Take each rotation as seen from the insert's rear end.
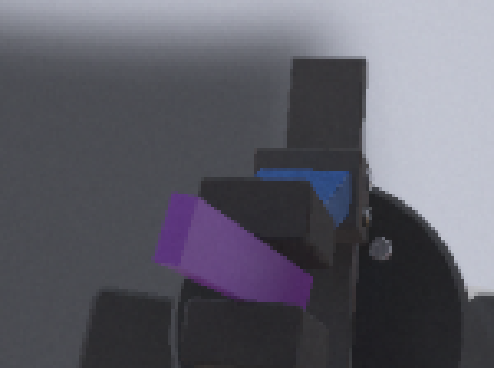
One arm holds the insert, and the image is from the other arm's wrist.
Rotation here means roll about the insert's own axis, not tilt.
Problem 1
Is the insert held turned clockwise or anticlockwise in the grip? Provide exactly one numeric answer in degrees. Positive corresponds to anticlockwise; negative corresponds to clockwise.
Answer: 10
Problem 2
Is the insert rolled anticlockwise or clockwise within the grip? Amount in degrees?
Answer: anticlockwise, 10 deg
